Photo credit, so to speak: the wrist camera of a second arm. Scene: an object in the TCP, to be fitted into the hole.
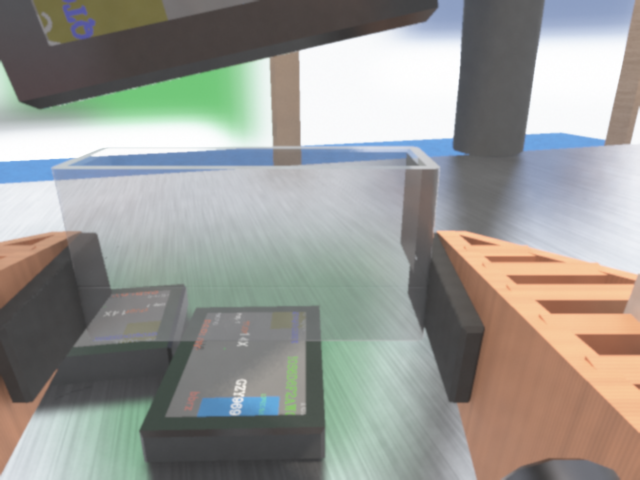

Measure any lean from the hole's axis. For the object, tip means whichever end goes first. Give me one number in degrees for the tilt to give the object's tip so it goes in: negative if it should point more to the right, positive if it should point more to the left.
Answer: +12°

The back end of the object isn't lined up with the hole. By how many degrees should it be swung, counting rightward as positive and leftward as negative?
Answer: +12°

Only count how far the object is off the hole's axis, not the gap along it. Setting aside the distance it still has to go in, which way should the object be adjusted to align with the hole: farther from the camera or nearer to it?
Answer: Farther

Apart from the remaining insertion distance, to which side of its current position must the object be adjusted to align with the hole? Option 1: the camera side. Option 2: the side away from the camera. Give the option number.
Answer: 2

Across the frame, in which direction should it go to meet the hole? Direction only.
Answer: right

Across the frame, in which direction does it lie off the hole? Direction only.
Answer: left
